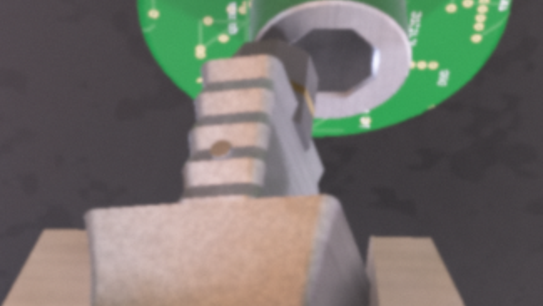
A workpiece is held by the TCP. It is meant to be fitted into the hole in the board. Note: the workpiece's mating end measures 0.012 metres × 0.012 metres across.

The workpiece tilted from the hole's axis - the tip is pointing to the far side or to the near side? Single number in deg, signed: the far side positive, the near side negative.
-6
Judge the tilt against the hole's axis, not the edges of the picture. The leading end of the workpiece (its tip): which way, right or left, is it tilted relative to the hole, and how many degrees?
Right, 6°
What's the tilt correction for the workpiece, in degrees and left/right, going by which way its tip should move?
6° left
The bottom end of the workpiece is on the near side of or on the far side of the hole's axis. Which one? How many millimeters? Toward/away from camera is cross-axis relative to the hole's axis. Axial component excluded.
Near side, 0.5 mm
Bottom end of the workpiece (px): [272, 67]
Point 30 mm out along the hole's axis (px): [337, 232]
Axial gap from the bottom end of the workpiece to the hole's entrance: 1.1 mm
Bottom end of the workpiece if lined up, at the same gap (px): [330, 69]
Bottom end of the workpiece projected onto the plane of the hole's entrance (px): [272, 62]
